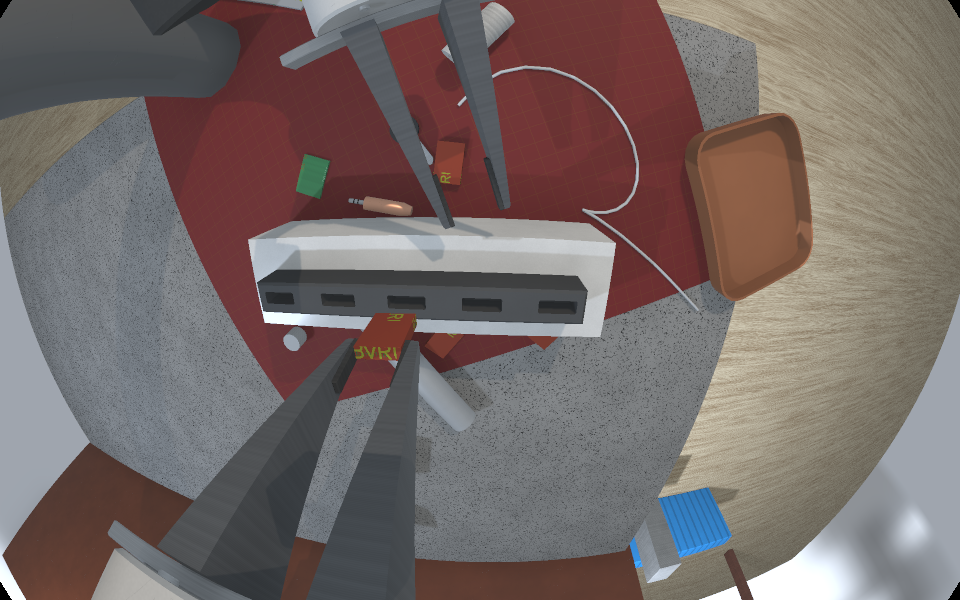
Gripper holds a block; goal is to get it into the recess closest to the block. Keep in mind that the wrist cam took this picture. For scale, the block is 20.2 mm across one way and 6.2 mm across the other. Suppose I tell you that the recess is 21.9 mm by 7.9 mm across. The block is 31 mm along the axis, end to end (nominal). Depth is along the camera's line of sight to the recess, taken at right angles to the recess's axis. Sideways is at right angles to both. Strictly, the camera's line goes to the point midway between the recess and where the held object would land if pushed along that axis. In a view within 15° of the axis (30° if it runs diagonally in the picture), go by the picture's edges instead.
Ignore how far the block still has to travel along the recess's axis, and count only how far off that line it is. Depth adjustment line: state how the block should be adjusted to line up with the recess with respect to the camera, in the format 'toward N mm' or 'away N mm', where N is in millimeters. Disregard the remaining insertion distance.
away 4 mm

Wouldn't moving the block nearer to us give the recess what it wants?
No

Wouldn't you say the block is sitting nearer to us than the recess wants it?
Yes
